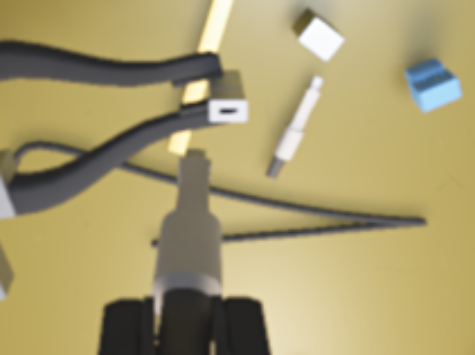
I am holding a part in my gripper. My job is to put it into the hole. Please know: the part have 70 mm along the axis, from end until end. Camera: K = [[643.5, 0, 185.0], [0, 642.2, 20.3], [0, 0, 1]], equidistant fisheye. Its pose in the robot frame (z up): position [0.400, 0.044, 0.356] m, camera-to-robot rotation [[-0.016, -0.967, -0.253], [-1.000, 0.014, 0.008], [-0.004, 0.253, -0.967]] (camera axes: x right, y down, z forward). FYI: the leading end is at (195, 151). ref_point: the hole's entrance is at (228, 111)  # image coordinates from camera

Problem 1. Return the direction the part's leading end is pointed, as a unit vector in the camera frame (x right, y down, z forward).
[0.04, -0.26, 0.96]
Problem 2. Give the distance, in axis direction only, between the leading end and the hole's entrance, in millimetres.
22.0 mm
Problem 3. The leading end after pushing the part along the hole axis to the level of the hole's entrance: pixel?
(195, 112)
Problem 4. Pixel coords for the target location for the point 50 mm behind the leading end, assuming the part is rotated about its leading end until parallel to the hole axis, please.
(197, 288)
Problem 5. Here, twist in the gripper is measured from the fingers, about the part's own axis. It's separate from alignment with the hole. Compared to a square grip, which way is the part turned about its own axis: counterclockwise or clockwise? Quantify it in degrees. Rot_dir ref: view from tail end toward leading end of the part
Unclear from this view: probably between 26° clockwise and 5° counterclockwise. A closer look or another angle would help.
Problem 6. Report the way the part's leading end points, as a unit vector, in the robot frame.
[0.01, -0.04, -1.00]
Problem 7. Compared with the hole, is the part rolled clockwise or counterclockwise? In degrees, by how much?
Unclear from this view: somewhere between 30° clockwise and 1° counterclockwise. I'd look again from closer, or from another side.
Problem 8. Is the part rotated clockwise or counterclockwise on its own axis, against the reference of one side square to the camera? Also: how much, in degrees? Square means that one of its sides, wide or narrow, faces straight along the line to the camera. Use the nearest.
Unclear from this view: probably between 18° clockwise and 12° counterclockwise. A closer look or another angle would help.
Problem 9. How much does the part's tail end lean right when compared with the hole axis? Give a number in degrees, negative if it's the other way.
-2
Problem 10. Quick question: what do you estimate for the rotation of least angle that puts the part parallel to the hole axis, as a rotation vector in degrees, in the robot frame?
[2, -1, 0]
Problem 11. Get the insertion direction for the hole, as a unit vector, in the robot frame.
[0.02, 0.00, -1.00]
